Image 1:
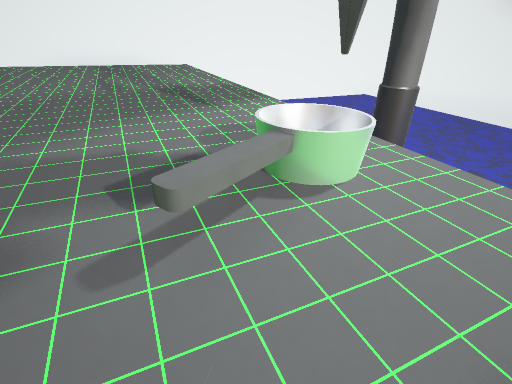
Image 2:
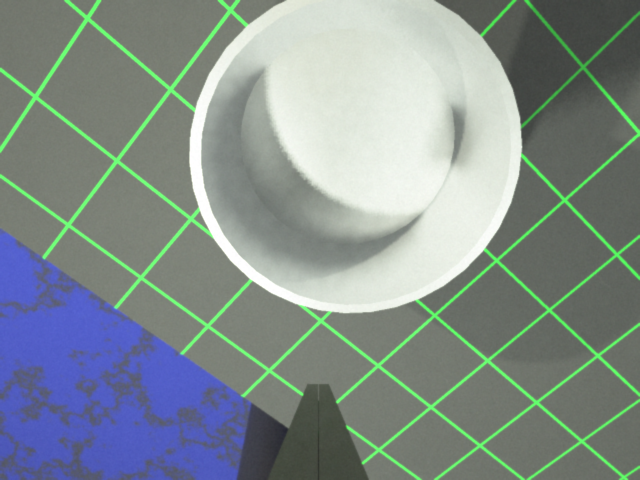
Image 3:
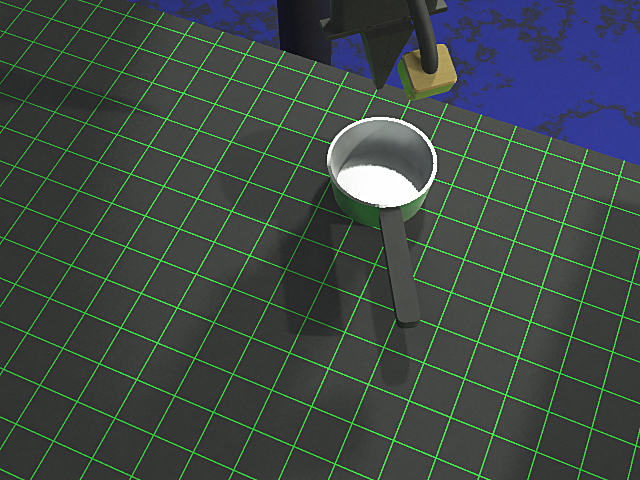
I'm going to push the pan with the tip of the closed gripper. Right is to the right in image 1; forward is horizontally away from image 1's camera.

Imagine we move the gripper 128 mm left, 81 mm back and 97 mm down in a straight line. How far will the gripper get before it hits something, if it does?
About 111 mm
